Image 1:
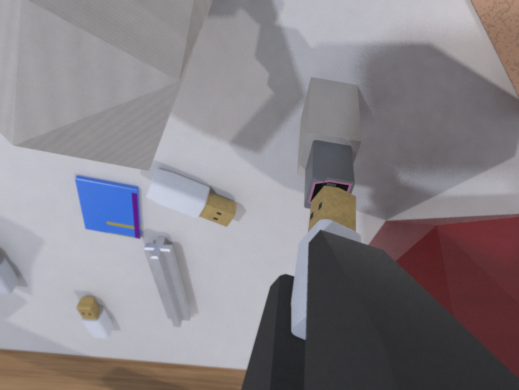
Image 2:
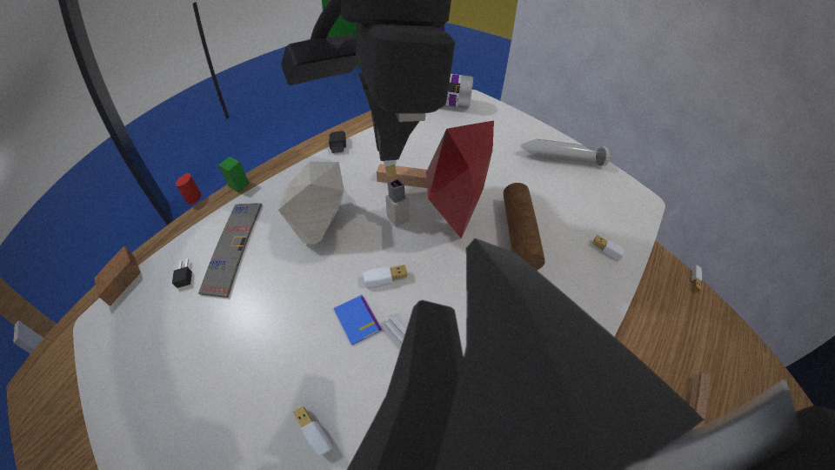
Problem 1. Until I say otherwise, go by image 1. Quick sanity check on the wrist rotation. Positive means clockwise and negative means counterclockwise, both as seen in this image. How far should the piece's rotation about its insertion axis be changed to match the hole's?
-18.1°
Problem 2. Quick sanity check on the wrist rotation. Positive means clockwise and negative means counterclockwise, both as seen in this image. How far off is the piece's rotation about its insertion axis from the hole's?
18.1°
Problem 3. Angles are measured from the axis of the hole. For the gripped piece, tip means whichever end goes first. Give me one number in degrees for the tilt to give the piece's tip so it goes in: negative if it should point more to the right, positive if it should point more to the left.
+3.6°
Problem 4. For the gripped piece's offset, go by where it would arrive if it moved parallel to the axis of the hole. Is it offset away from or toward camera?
Toward
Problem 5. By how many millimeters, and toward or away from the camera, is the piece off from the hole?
5.3 mm toward the camera.
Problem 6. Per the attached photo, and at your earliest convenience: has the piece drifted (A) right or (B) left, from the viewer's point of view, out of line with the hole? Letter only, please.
A
